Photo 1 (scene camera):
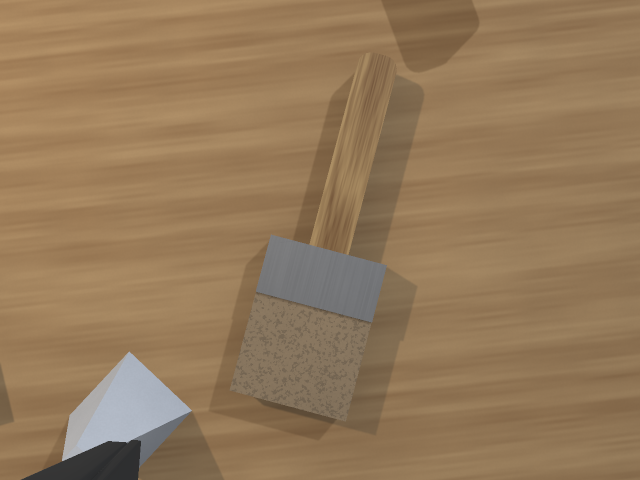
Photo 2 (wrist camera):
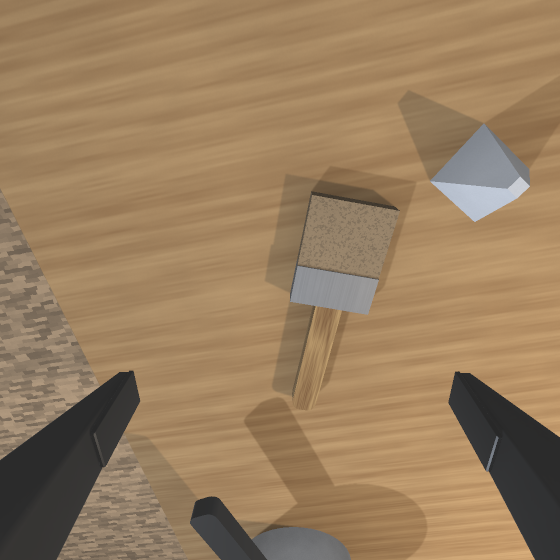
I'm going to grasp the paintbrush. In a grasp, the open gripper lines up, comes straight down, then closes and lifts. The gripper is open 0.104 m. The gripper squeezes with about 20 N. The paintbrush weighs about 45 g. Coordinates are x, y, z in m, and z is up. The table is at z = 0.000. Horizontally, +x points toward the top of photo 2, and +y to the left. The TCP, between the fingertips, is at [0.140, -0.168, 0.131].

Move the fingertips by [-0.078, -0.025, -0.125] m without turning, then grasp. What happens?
It's held firmly, and lifts cleanly.

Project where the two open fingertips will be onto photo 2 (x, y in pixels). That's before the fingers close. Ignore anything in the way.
[253, 355] and [395, 355]

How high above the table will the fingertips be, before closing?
0.006 m
